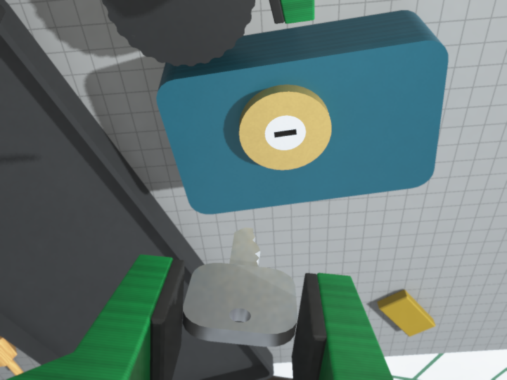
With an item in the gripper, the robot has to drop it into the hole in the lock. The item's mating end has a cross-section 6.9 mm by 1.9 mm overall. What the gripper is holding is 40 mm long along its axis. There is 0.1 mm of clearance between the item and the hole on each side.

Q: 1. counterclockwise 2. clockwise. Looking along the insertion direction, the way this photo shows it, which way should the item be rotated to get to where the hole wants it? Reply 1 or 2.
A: 1

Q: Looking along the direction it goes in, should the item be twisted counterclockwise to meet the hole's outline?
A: Yes.

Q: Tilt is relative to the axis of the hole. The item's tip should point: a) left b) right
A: a

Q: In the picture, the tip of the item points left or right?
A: right

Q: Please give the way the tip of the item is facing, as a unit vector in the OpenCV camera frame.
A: [0.04, -0.39, 0.92]

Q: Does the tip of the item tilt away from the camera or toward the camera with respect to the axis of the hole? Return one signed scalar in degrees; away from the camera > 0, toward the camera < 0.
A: 17

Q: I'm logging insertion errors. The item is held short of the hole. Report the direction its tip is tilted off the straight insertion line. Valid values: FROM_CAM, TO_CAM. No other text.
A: FROM_CAM

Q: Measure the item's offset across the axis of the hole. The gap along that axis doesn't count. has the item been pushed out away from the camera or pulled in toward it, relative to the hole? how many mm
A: pushed out away from the camera, 1.8 mm

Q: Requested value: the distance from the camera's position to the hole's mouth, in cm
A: 14.8 cm

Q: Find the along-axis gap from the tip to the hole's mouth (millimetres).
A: 40.3 mm

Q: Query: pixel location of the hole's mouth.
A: (285, 133)

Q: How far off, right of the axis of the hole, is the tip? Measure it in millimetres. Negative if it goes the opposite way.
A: -12.7

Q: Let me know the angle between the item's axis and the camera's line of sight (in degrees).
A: 28°

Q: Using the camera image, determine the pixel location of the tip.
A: (248, 231)
